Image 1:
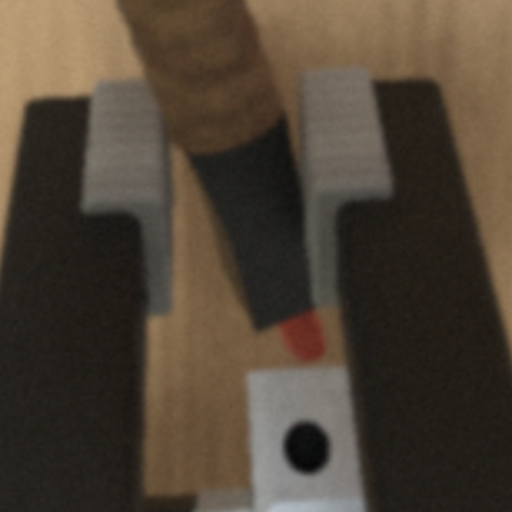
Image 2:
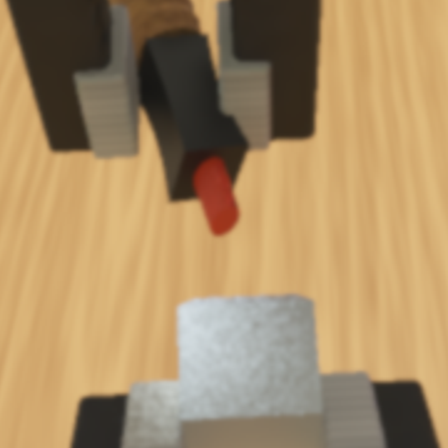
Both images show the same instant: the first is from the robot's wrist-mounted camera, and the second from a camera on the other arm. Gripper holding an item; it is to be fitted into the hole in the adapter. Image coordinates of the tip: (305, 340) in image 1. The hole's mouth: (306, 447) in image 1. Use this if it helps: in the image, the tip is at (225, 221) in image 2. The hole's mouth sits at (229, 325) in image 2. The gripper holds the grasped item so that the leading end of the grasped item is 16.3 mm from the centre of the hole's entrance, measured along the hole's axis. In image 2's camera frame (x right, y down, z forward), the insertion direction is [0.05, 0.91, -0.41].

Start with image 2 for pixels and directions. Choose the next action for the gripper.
Swing the item's rear end 14 degrees right, pivoting on its tip. Roll it 15 degrees clockwise, as seen from its rear end. Then guide it straight in.
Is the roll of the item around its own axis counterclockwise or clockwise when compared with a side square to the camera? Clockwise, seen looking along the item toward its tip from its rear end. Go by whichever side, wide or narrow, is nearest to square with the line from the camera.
counterclockwise
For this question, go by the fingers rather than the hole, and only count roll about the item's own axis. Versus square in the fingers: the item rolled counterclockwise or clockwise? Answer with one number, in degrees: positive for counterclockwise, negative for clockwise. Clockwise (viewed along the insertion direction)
+15
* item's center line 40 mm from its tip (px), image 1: (190, 27)
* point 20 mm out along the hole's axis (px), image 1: (304, 314)
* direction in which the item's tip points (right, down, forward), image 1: [0.29, 0.84, 0.46]
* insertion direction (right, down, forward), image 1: [0.04, 0.87, 0.49]
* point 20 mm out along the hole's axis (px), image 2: (224, 200)
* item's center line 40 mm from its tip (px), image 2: (156, 23)
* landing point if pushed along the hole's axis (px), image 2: (229, 324)
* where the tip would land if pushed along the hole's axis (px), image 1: (307, 448)
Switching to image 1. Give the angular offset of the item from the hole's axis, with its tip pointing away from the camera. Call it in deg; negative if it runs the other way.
0
